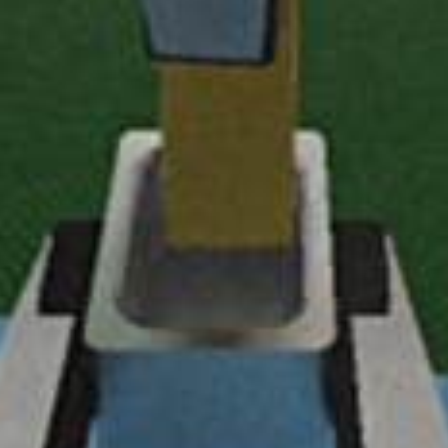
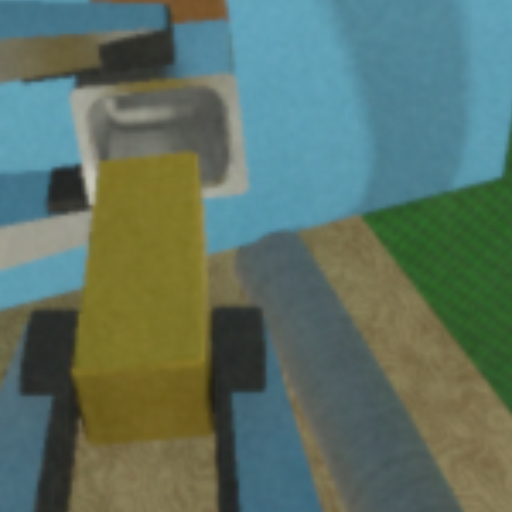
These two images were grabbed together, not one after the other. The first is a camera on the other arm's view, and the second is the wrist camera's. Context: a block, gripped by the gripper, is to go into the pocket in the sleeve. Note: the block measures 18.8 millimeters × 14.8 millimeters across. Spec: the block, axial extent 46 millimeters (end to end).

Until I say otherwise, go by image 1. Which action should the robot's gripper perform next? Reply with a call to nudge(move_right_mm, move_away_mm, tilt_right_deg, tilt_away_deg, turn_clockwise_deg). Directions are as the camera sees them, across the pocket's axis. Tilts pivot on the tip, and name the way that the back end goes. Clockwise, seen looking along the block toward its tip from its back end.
nudge(-2.2, 2.0, 0, 0, 0)

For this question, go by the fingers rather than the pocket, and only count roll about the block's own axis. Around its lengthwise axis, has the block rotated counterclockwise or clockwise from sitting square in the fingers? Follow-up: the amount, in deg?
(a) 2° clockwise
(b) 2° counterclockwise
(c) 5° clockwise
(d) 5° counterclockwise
d
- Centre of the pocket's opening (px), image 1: (216, 226)
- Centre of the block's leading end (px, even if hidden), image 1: (233, 183)
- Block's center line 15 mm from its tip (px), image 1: (231, 88)
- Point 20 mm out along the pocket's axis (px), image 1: (212, 106)
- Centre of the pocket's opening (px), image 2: (160, 142)
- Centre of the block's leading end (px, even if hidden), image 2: (151, 185)
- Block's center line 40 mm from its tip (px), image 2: (145, 370)
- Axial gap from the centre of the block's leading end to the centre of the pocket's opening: 9.6 mm
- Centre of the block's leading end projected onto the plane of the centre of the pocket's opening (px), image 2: (153, 153)
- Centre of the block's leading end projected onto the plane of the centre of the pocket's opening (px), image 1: (234, 239)

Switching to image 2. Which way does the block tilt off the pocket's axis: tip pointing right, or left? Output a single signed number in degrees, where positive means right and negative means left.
0
